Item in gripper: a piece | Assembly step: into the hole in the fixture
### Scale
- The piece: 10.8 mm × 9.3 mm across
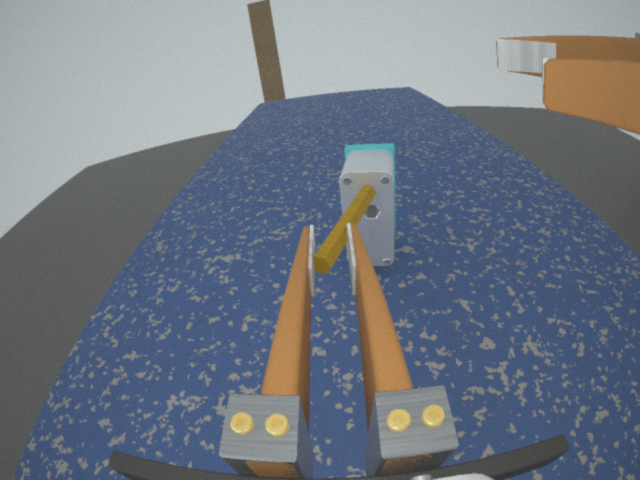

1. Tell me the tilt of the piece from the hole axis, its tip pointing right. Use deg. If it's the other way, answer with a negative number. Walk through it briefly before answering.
Tip at (368, 192)
50 mm back along its center line: (339, 236)
If it were straight, that would be at (361, 237)
The difference has a component of 22.5 px left
At about 2.01 px/mm, that's 22.5 / 2.01 = 11.2 mm
Its rear end leans asin(11.2 / 50) = 13° that way, so its tip points right
=> 13
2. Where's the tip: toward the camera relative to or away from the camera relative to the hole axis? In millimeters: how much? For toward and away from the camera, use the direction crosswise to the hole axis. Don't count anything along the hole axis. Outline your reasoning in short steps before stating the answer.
Tip at (368, 192), hole at (371, 212)
Gap along the axis ≈ 1.4 mm
Pushed straight in, it lands at (368, 191)
Its miss has a component of 20.5 px toward the camera
Scale that way ≈ 1.38 px/mm
Offset = 20.5 / 1.38 = 14.9 mm
=> Toward, 14.9 mm
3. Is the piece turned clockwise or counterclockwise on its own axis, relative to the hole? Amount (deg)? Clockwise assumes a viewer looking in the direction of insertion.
Clockwise, 1°
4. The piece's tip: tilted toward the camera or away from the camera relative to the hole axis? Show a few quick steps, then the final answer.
Tip at (368, 192)
50 mm back along its center line: (339, 236)
If it were straight, that would be at (361, 237)
The difference has a component of 3.5 px away from the camera
At about 1.65 px/mm, that's 3.5 / 1.65 = 2.1 mm
Its rear end leans asin(2.1 / 50) = 2° that way, so its tip points toward the camera
=> Toward
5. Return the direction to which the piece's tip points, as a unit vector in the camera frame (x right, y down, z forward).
[0.41, -0.56, 0.72]
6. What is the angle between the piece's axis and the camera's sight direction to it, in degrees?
32°
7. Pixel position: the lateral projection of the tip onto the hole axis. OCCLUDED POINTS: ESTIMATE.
(370, 213)
